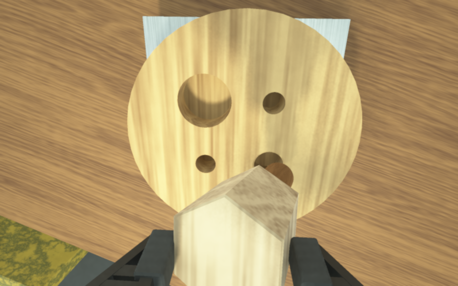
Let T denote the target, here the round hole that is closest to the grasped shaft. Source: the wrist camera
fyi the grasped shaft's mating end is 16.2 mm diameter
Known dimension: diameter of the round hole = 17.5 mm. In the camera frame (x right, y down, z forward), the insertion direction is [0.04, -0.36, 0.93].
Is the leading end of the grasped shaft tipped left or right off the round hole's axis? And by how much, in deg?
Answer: right, 14°
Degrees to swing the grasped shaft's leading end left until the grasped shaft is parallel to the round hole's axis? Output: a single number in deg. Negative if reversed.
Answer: +14
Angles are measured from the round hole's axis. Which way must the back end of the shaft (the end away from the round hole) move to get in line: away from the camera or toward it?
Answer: Away from the camera
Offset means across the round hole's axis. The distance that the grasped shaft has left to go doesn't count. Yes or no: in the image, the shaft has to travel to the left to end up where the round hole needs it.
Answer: Yes
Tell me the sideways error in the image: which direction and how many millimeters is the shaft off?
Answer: Right, 3.4 mm
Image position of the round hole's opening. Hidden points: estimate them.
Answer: [268, 166]
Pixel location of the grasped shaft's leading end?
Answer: [278, 177]
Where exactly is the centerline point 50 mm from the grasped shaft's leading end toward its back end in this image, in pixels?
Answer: [253, 213]
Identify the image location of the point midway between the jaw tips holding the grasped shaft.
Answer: [233, 243]
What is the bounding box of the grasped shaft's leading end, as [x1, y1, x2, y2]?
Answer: [263, 162, 293, 191]
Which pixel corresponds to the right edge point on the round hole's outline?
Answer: [283, 162]
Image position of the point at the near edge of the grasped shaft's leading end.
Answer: [275, 162]
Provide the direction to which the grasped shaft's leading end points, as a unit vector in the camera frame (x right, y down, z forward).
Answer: [0.36, -0.13, 0.92]
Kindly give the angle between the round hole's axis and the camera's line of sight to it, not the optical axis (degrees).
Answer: 27°
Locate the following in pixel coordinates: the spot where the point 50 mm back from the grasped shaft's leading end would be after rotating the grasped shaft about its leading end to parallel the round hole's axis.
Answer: [299, 247]
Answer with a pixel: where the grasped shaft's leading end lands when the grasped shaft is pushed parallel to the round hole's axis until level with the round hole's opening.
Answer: [274, 164]
